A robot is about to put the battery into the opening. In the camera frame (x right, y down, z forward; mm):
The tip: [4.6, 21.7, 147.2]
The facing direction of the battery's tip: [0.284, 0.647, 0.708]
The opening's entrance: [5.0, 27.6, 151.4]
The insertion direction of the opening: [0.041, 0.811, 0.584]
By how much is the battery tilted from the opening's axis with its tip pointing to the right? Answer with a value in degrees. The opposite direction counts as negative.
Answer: +14.1
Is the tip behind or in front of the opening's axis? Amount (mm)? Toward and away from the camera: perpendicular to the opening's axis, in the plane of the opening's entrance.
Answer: 0 mm
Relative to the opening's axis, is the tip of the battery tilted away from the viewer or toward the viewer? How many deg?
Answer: away, 11.7 degrees
